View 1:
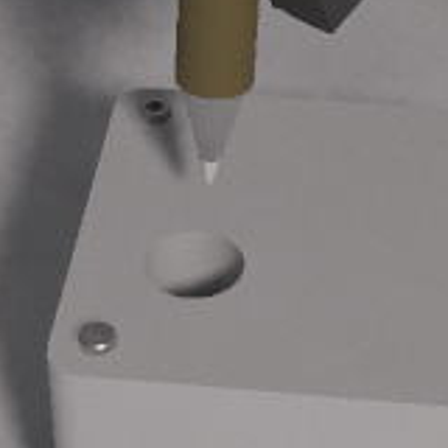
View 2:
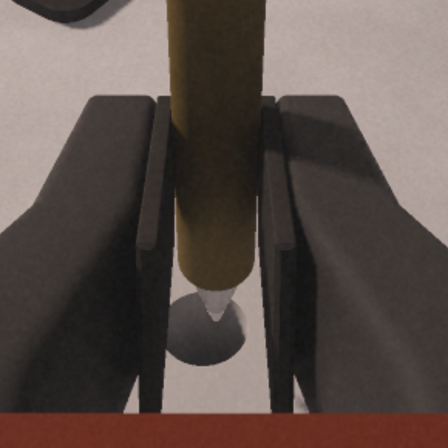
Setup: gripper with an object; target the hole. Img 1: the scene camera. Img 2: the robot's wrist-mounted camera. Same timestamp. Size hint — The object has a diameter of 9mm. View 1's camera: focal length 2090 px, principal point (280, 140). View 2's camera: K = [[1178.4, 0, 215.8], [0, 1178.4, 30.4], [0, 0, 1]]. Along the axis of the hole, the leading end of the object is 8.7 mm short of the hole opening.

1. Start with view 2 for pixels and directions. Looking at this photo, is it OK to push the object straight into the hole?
Not yet. Swing the object's top 6° to the far side, pivoting on its bottom. Move the object 1.7 mm left and 4.9 mm to the far side. Then push it straight in.
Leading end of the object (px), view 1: (208, 180)
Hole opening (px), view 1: (194, 264)
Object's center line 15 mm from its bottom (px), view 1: (214, 71)
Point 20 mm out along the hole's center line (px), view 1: (191, 131)
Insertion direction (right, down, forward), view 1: [-0.01, 0.78, 0.63]
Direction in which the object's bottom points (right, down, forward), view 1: [-0.06, 0.83, 0.55]
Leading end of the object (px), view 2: (216, 318)
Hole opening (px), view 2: (203, 327)
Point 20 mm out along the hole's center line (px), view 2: (199, 230)
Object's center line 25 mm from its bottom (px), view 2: (216, 203)
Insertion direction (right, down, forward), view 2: [0.02, 0.76, 0.65]
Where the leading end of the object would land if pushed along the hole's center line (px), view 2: (217, 358)
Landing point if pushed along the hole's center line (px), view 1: (209, 237)

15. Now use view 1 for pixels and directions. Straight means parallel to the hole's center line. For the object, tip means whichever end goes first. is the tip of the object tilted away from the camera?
no

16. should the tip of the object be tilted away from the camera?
yes

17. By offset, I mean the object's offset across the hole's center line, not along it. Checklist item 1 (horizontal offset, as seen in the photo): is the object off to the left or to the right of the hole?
Right
